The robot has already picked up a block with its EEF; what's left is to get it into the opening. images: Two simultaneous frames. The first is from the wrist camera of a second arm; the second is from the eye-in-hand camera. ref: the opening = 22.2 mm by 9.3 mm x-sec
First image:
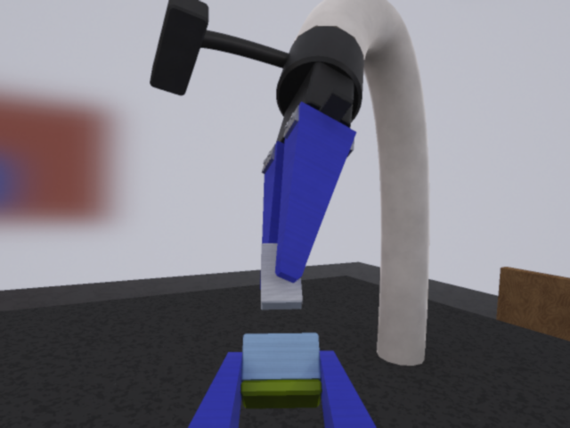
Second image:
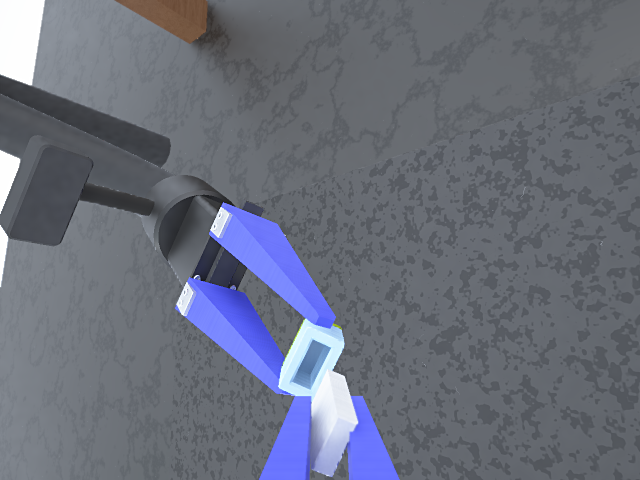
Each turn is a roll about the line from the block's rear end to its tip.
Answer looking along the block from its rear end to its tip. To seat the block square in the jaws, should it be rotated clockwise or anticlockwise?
Anticlockwise
